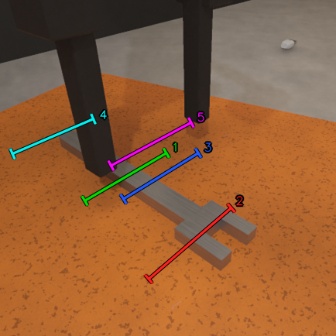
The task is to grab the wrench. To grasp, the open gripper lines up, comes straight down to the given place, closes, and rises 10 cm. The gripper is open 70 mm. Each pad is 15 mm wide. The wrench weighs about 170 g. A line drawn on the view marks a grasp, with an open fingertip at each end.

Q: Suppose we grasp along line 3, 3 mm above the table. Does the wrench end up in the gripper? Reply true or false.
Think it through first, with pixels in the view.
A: Open fingertips: [123, 199] and [198, 153]
Way in: clear.
The fingers overlap it by 6 mm from their tips.
Width at the pads: 13 mm
Once gripped, the pads press on it head-on.
Weight: about 170 g
Center of mass: [142, 186], 1 mm horizontally from the middle of where it's gripped
The pads can hold that.
Answer: true
